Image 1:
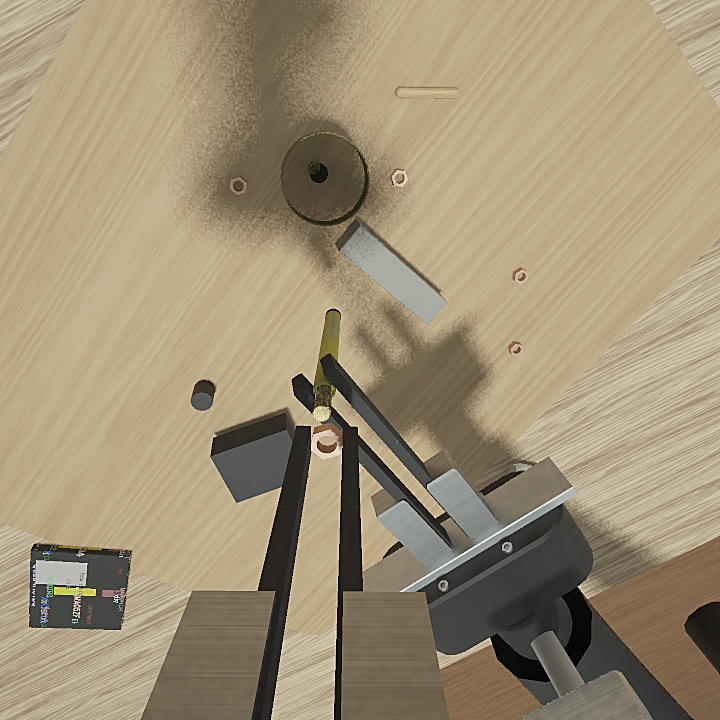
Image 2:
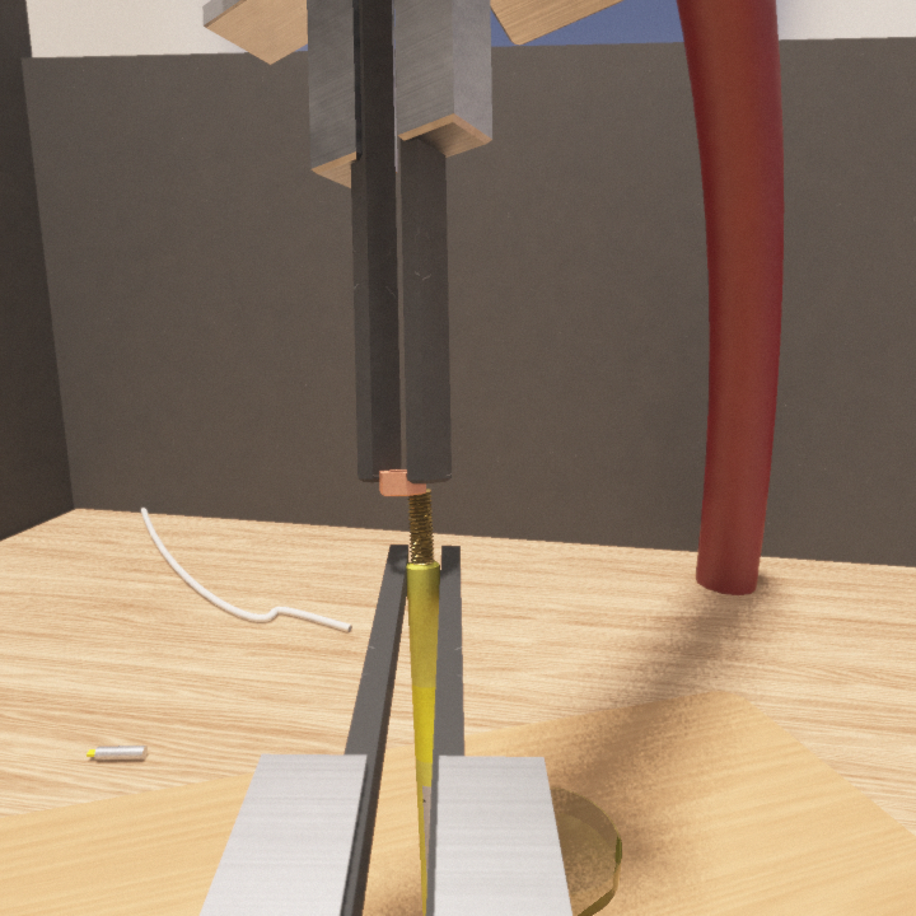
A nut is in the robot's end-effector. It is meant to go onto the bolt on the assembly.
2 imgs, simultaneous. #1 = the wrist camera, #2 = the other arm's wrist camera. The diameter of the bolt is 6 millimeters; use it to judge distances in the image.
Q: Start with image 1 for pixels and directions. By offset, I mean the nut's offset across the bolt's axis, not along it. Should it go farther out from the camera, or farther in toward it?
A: Farther in toward the camera, 7.9 mm.

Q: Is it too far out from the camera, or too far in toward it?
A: Too far out from the camera, 7.9 mm.

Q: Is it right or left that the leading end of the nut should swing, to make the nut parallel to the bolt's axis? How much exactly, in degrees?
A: 0°
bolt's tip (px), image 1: (321, 414)
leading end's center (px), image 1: (327, 436)
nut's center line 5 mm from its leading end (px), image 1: (326, 444)
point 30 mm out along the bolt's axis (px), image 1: (315, 464)
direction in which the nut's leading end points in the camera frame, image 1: [-0.02, -0.35, 0.94]
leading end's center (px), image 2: (403, 493)
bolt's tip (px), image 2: (419, 489)
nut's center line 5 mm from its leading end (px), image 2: (401, 471)
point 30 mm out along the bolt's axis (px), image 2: (413, 362)
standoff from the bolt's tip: 0.2 mm
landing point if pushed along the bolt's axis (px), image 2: (403, 494)
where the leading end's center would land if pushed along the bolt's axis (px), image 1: (327, 436)
